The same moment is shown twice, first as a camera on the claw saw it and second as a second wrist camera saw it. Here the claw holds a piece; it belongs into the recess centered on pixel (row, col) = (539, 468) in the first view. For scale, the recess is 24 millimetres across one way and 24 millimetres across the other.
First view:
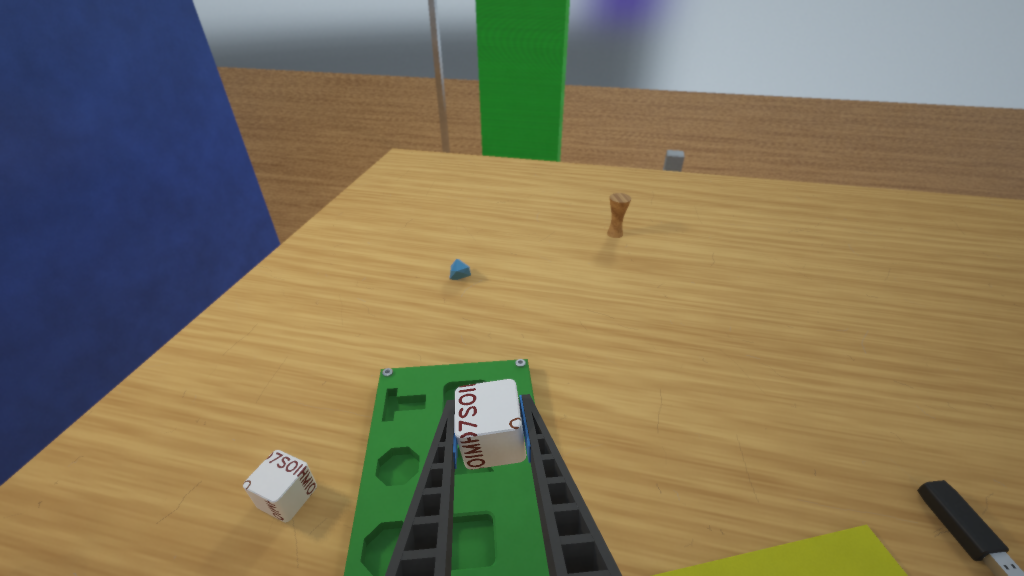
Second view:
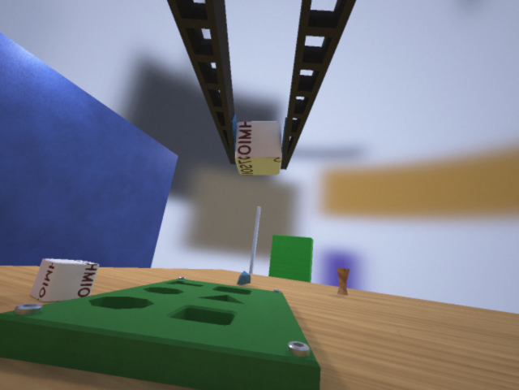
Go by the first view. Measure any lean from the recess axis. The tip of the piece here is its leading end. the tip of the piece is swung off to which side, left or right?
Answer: right
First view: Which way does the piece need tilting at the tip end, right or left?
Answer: Left
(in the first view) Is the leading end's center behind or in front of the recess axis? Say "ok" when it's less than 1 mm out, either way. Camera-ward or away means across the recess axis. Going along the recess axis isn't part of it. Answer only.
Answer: Behind
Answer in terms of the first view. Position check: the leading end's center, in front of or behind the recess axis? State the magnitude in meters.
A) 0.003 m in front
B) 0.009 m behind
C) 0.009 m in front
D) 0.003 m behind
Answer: D
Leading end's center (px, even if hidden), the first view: (494, 439)
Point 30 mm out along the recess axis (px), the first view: (464, 507)
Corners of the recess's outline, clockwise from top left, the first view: (443, 516), (492, 512), (495, 564), (442, 570)
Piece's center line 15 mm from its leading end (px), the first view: (488, 415)
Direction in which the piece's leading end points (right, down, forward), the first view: [0.11, 0.78, 0.61]
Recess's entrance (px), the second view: (205, 313)
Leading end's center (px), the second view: (258, 167)
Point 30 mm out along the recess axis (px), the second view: (217, 243)
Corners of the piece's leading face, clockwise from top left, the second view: (235, 158), (280, 158), (278, 175), (240, 175)
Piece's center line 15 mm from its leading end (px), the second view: (259, 142)
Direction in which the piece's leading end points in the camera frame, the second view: [-0.01, 0.96, -0.28]
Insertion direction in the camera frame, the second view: [-0.12, 0.95, -0.28]
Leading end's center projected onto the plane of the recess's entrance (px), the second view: (239, 316)
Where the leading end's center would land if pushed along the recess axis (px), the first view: (498, 528)
